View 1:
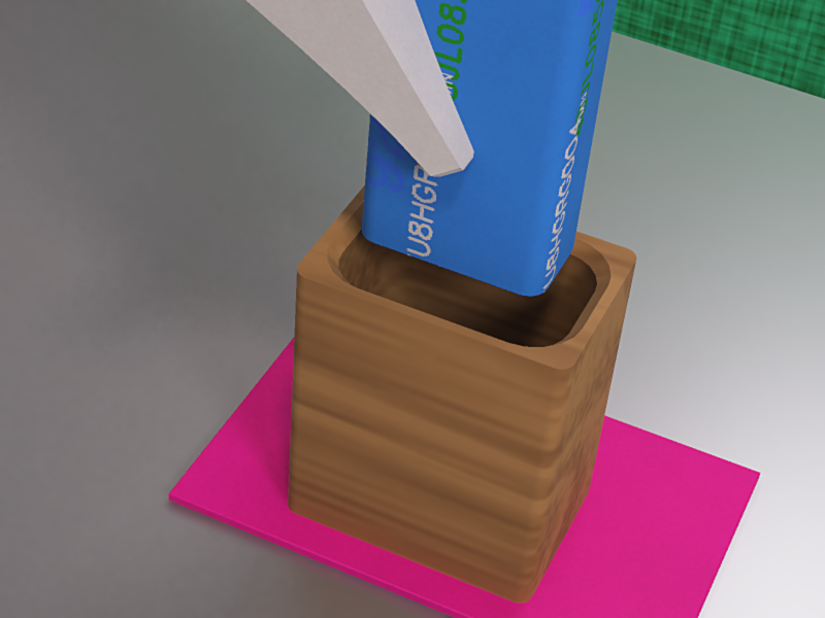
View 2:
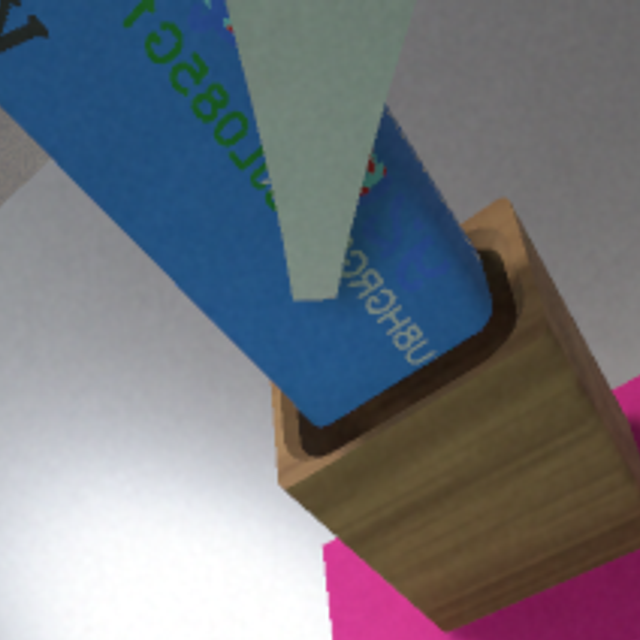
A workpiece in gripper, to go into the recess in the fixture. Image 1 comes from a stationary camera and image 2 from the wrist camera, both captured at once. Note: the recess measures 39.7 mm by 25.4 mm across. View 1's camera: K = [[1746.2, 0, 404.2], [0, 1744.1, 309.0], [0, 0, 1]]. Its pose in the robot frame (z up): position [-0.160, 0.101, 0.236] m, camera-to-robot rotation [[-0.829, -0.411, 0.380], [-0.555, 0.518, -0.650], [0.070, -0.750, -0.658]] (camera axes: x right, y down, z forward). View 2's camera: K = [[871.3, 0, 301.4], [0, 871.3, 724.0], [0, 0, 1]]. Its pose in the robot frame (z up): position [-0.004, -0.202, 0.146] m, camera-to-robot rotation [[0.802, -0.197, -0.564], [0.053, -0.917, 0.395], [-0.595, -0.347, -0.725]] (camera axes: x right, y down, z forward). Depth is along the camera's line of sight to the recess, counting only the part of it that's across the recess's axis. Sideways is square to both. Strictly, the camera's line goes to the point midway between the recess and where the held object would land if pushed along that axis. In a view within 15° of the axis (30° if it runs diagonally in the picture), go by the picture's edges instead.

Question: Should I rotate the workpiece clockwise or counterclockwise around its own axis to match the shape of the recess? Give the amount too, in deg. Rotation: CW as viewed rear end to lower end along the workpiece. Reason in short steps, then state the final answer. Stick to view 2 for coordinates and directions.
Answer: Across its lower end, its midline runs from x=313, y=395 to x=484, y=284
Matched to the recess, that would run from x=313, y=395 to x=484, y=284
So it's rolled about 0°
So: 0°

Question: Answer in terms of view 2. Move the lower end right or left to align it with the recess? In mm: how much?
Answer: left, 0.8 mm

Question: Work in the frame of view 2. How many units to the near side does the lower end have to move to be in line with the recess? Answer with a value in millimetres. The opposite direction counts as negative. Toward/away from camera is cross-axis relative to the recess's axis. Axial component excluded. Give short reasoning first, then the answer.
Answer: View 2: lower end at x=394, y=343, recess at x=389, y=347
View 1: lower end at x=467, y=239, recess at x=469, y=262
Let g be the gap along the axis, d the offset away from view 2's camera, and s the offset to the right in view 2
s ≈ 0.8 mm
In view 2 it looks 0.0 mm out along the axis: 0.81 g + 0.58 d = 0.0
In view 1 it looks 3.6 mm out along the axis: 0.77 g - 0.63 d + 0.02 s = 3.6
Solving: g = 2.2 mm, d = -3.0 mm
So: -3.0
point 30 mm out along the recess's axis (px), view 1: x=488, y=109
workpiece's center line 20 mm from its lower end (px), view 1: x=479, y=139
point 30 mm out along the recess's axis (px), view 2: x=273, y=199
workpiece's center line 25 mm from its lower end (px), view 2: x=297, y=220
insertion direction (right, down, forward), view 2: [0.59, 0.35, 0.72]
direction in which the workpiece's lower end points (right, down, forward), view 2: [0.60, 0.35, 0.72]
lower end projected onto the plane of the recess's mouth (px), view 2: x=401, y=352
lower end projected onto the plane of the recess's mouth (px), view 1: x=466, y=250
